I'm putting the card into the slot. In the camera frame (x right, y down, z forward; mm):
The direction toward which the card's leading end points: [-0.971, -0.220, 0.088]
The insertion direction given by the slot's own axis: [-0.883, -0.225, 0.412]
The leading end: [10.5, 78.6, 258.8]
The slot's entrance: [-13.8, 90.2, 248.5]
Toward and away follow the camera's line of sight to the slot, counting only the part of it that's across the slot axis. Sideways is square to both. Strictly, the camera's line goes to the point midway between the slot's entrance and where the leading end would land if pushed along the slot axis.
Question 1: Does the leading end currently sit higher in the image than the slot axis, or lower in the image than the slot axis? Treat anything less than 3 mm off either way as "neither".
higher

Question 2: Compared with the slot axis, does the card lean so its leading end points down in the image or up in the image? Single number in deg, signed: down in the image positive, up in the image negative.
8

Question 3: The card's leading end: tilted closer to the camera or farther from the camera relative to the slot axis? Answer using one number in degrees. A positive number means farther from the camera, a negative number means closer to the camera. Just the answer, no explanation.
-18

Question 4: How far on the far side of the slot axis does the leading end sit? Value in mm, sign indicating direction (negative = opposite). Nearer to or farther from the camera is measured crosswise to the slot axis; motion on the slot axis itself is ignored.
11.3
